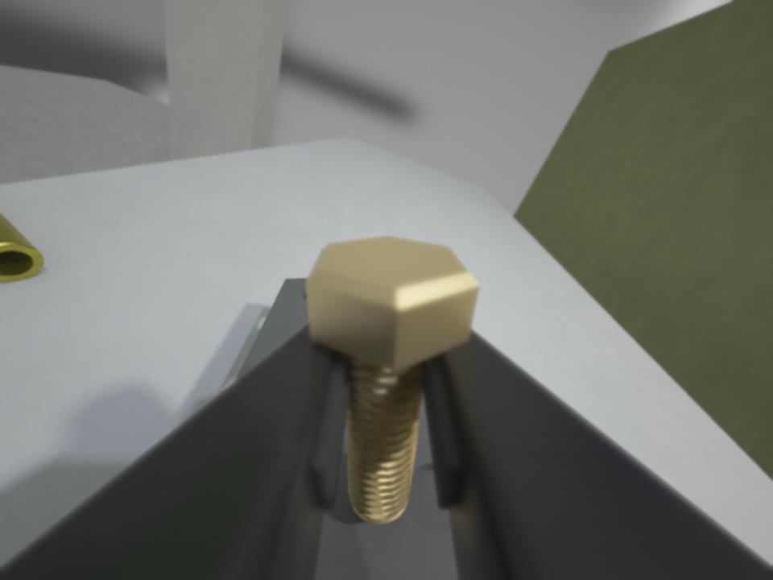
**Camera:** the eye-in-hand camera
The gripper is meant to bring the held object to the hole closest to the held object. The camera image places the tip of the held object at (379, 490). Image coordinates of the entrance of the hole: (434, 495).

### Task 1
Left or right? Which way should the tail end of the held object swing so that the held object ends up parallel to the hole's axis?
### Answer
Left
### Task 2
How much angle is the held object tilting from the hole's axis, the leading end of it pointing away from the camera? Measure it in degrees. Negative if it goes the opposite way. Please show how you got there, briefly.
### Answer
Leading end at (379, 490)
50 mm back along its center line: (387, 327)
If it were straight, that would be at (369, 349)
The difference has a component of 25.2 px away from the camera
At about 3.97 px/mm, that's 25.2 / 3.97 = 6.3 mm
Its tail end leans asin(6.3 / 50) = 7° that way, so its leading end points towards the camera
Final answer: -7
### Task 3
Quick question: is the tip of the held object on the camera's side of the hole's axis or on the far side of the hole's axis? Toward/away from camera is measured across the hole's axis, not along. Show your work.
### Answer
Leading end at (379, 490), hole at (434, 495)
Gap along the axis ≈ 4.1 mm
Pushed straight in, it lands at (379, 498)
Its miss has a component of 8.8 px towards the camera
Scale that way ≈ 4.27 px/mm
Offset = 8.8 / 4.27 = 2.1 mm
Final answer: Camera's side
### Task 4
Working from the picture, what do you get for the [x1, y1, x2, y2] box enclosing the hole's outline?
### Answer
[403, 463, 465, 533]
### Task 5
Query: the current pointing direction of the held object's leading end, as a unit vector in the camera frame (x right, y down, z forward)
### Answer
[-0.04, 0.90, 0.43]
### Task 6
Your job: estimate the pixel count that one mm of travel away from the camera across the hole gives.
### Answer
4.3
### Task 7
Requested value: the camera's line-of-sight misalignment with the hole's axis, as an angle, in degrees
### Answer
23
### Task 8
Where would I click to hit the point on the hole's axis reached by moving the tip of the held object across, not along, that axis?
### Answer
(435, 488)
